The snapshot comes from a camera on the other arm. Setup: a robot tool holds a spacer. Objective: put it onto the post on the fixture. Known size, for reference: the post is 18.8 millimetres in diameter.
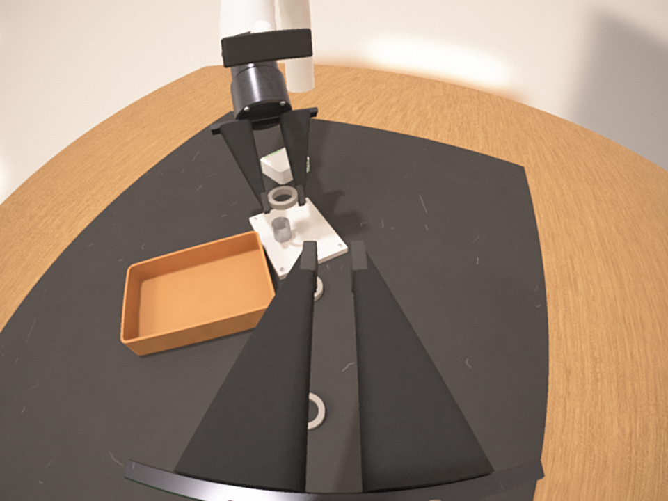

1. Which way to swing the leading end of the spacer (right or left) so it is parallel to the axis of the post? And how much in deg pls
left, 2°
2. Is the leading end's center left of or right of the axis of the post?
right
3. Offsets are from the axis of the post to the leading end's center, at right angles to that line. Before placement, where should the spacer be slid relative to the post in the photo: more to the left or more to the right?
It should be slid more to the left.
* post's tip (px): (280, 222)
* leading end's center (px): (283, 200)
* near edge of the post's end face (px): (281, 229)
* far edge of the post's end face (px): (279, 216)
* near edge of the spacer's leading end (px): (284, 210)
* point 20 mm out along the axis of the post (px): (277, 207)
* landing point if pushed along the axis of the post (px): (286, 223)
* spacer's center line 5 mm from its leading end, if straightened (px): (282, 196)
